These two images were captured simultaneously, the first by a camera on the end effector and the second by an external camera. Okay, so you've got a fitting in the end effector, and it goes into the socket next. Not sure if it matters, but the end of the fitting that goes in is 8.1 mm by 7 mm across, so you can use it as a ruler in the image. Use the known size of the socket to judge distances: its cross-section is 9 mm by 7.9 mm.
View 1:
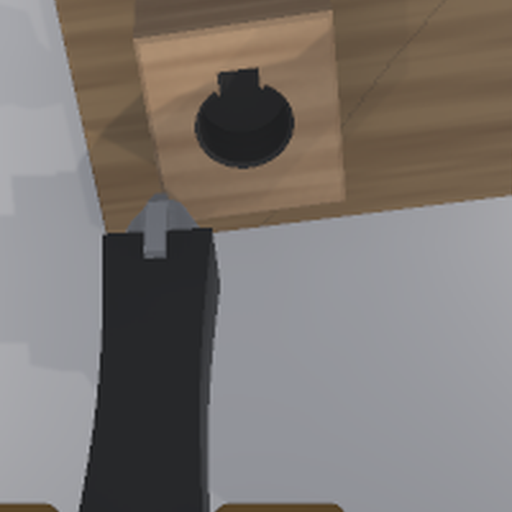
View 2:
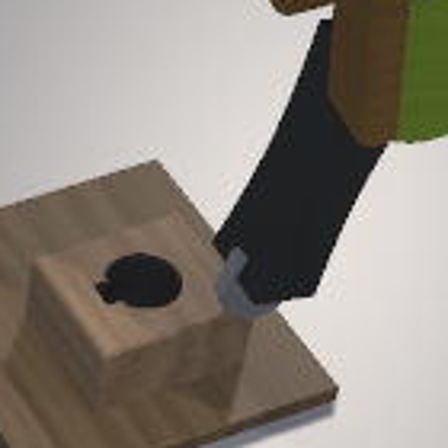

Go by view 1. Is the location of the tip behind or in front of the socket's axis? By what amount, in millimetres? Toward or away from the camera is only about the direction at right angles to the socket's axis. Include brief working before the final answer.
View 1: tip at x=165, y=214, socket at x=244, y=126
View 2: tip at x=243, y=306, socket at x=143, y=281
Let g be the gap along the axis, d the offset away from view 1's camera, and s the offset to the right in view 1
s ≈ -7.3 mm
In view 1 it looks 7.2 mm out along the axis: 0.51 g + 0.86 d + 0.05 s = 7.2
In view 2 it looks 11.1 mm across the axis (right is positive): 0.86 d - 0.5 s = 11.1
Solving: g = 0.2 mm, d = 8.7 mm
Answer: 8.7 mm behind
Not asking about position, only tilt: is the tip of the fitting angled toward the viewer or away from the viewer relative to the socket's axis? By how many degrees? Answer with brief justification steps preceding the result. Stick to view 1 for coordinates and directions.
If it were straight, the fitting would be seen about 34° from end-on
It's seen about 46° from end-on
Its tail end leans 46 - 34 = 12° away from the viewer, so its tip points toward the viewer
Answer: 12° toward
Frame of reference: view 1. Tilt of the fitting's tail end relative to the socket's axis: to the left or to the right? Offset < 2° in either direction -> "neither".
Left
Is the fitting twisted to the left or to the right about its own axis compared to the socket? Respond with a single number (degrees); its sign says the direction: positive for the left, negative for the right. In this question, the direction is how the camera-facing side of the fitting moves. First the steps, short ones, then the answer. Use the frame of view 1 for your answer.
Across its tip, its midline runs from x=143, y=215 to x=187, y=213
Matched to the socket, that would run from x=143, y=216 to x=187, y=212
So it's rolled about 2° to the right
Answer: -2
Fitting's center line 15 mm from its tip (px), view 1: x=157, y=343
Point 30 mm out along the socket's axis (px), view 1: x=261, y=347
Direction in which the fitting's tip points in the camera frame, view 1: [0.05, -0.81, 0.59]
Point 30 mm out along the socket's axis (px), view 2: x=180, y=69
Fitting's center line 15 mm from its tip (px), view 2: x=295, y=205
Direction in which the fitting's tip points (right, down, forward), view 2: [-0.20, 0.64, 0.75]
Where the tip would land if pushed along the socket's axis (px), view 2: x=242, y=309
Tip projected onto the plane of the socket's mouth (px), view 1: x=165, y=210
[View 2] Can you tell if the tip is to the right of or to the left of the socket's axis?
Right
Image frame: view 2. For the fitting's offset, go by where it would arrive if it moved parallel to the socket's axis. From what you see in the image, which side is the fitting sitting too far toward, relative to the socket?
The right
